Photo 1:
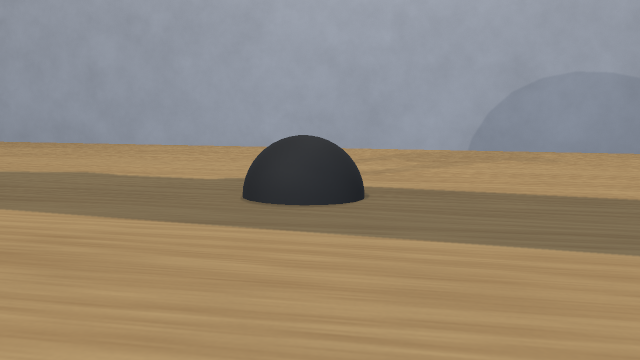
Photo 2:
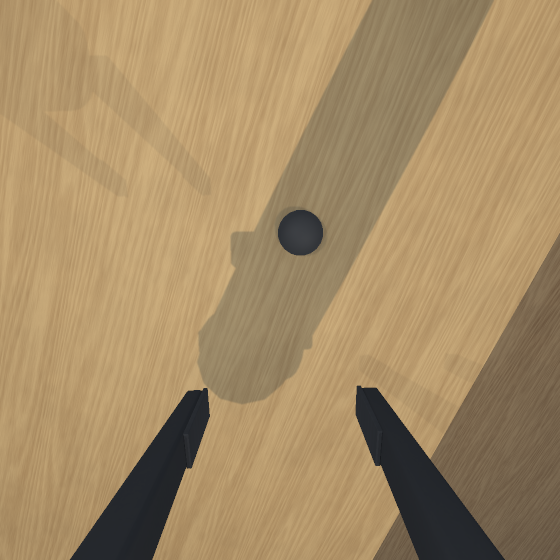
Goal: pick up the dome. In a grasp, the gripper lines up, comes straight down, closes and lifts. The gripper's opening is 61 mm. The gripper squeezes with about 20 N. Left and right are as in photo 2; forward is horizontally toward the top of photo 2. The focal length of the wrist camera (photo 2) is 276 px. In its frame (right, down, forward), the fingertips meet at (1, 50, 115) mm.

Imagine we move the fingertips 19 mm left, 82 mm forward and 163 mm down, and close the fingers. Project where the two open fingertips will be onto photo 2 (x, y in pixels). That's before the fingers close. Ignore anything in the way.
(226, 209) and (292, 208)

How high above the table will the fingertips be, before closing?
10 mm

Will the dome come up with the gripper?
No.

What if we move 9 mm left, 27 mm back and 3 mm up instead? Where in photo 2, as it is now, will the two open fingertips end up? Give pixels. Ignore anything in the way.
(188, 462) and (331, 460)

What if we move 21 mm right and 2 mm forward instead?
(259, 397) and (407, 395)

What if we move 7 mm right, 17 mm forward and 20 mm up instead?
(211, 397) and (395, 394)

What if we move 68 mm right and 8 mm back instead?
(370, 417) and (515, 415)

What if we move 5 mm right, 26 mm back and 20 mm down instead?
(230, 420) and (351, 419)

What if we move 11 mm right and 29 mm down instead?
(243, 365) and (361, 363)

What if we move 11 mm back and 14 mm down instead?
(217, 402) and (346, 400)

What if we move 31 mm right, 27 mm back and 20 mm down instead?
(282, 423) and (403, 421)
